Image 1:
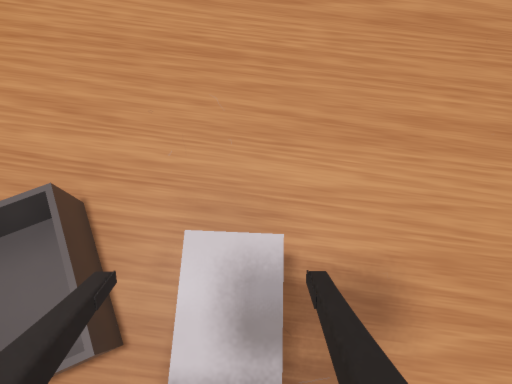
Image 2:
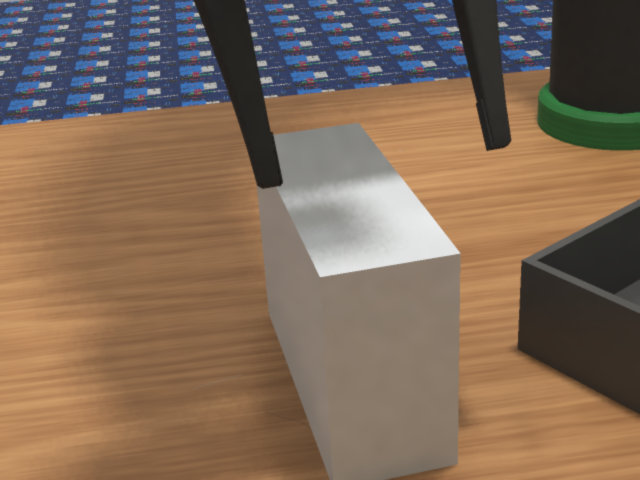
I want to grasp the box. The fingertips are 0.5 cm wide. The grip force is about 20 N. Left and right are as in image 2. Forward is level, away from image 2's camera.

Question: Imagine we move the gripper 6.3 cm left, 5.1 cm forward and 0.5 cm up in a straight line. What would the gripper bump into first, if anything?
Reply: Nothing
